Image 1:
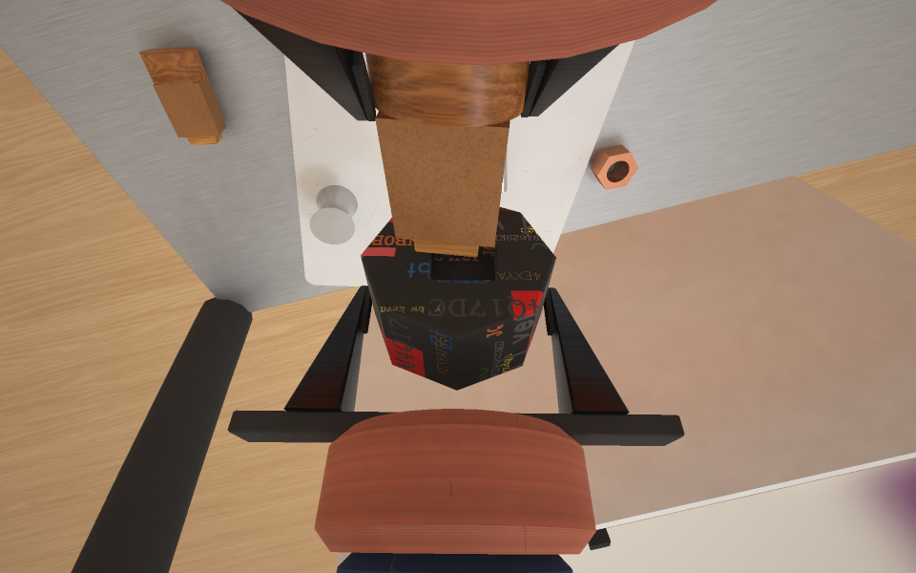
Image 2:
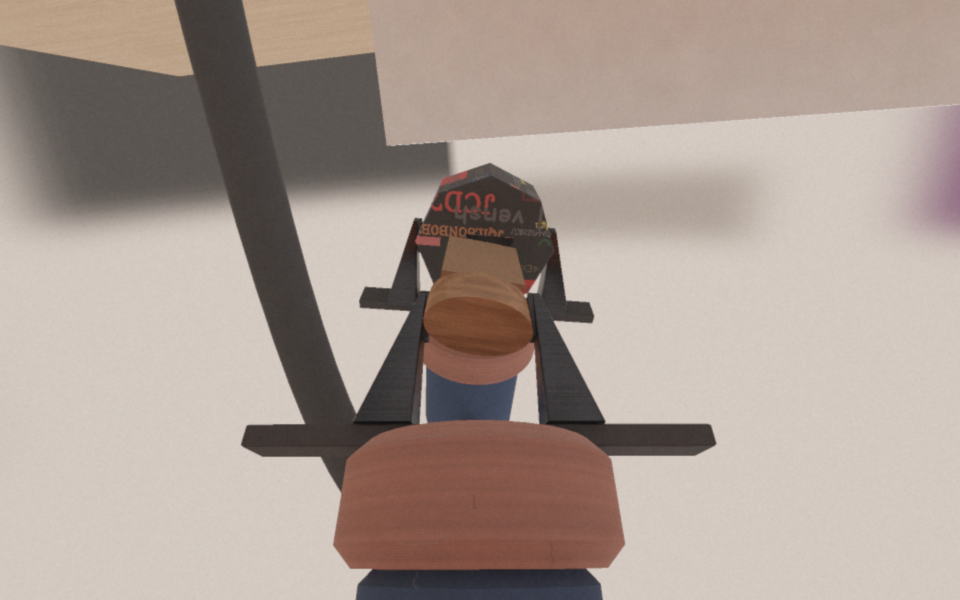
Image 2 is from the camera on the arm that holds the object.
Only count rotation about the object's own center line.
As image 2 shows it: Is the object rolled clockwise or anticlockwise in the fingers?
clockwise

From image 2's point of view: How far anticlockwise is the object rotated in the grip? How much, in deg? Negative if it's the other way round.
-11

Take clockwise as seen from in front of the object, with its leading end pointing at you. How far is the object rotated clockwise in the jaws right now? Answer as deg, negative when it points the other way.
-11

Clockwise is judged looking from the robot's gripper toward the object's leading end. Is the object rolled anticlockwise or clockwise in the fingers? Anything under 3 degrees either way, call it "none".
clockwise
